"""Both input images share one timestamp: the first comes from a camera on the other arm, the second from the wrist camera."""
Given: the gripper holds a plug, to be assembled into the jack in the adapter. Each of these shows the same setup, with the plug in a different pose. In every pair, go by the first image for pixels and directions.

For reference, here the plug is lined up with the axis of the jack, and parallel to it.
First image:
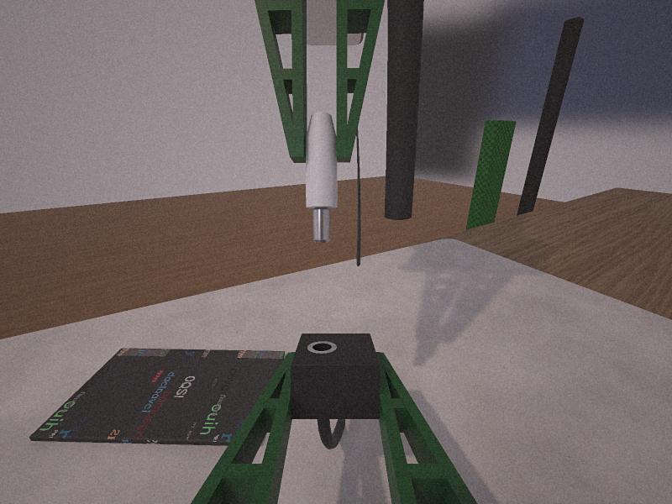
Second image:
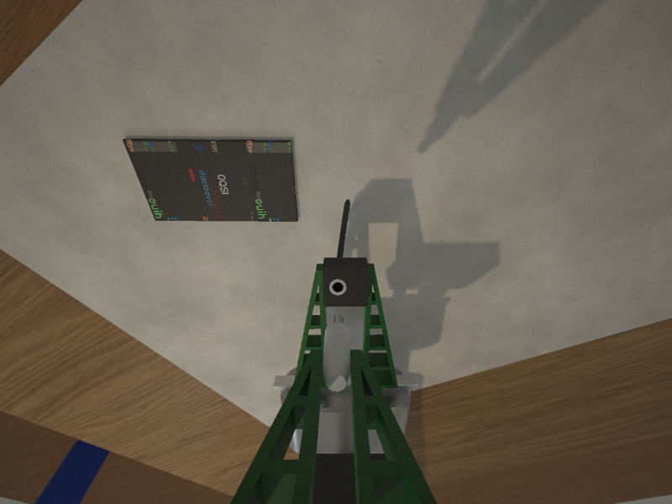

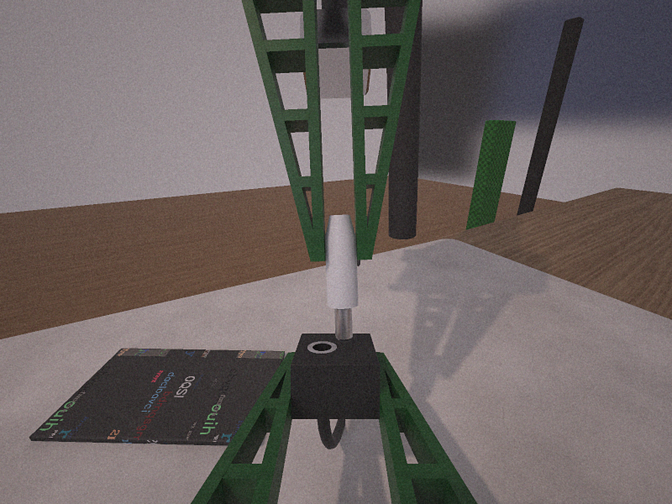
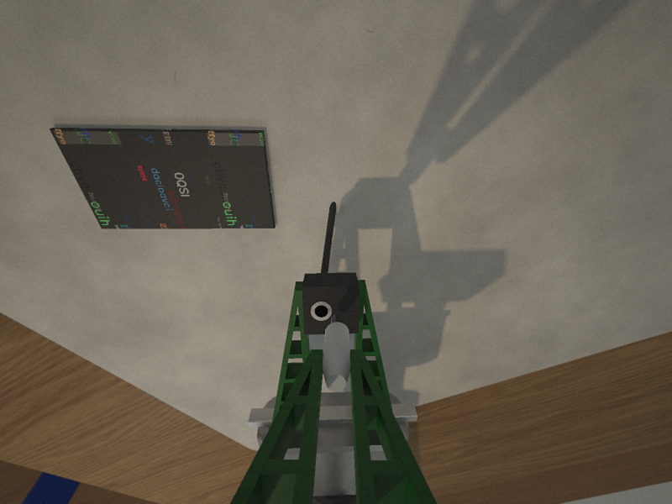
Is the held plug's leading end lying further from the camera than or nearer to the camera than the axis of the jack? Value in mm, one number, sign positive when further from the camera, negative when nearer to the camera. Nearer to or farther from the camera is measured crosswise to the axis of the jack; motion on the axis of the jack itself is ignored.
-2
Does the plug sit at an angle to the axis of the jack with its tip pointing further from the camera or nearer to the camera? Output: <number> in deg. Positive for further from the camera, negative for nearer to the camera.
-0.1
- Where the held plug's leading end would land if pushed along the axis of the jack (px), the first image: [344, 349]
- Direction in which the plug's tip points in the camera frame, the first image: [0.04, 1.00, 0.06]
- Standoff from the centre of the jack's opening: 4 mm

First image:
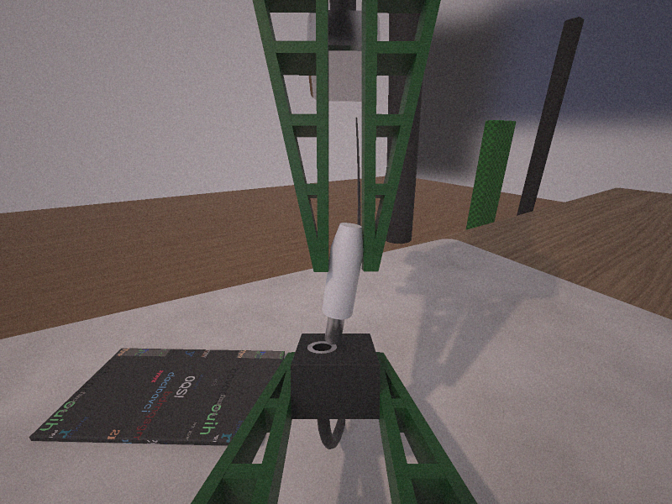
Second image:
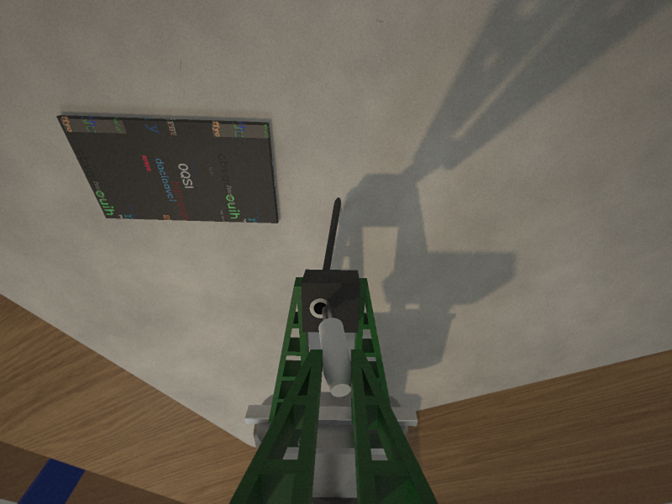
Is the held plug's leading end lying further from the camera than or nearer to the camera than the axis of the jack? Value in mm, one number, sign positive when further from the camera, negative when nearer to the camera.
1
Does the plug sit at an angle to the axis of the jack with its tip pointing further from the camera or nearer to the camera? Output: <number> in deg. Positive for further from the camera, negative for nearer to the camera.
12.6
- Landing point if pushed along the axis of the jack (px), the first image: [332, 346]
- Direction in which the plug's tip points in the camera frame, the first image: [-0.14, 0.95, 0.27]
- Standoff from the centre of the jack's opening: 2 mm

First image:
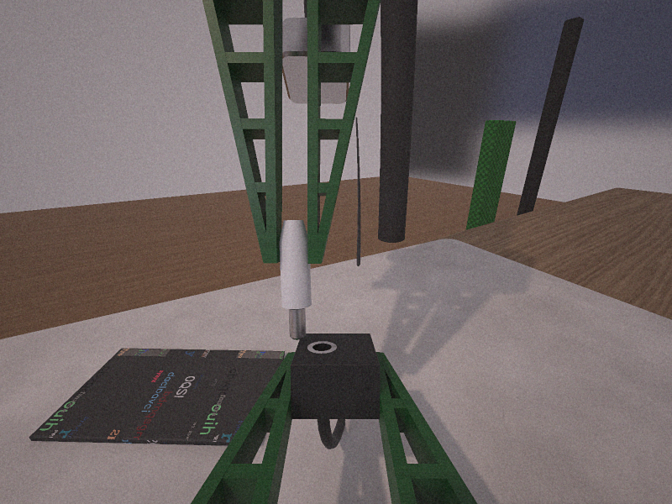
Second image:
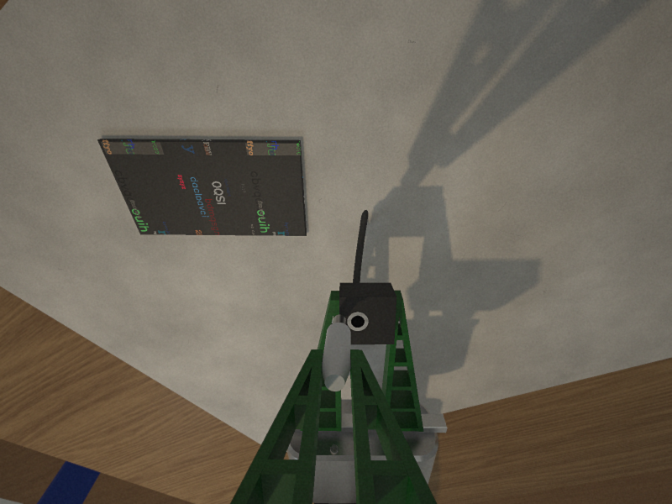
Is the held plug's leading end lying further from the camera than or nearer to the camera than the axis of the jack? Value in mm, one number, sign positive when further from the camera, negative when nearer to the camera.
3
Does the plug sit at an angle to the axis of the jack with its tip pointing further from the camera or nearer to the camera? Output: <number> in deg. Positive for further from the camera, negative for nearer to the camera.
-0.6
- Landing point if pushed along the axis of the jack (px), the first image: [298, 344]
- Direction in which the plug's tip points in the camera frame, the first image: [0.03, 1.00, 0.06]
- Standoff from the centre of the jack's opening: 2 mm

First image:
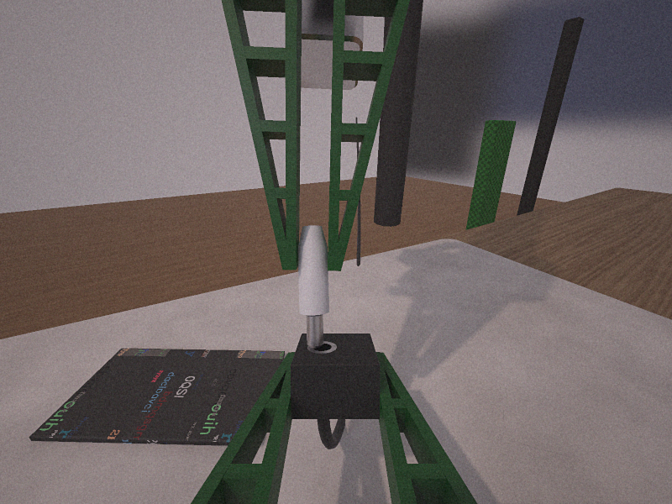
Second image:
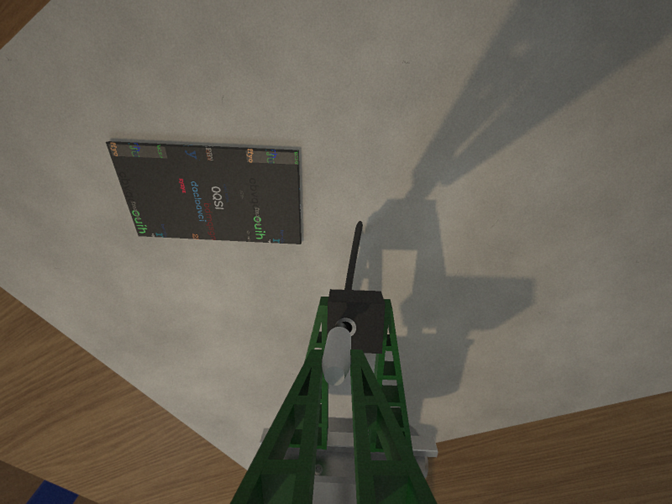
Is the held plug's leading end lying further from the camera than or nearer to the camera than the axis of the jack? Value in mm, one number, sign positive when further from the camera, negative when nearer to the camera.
0
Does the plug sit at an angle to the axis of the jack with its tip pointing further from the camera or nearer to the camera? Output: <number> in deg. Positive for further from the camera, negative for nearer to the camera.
-5.2
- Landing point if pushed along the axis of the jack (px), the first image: [315, 347]
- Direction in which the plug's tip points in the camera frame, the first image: [0.03, 1.00, -0.03]
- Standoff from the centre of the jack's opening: 0 mm
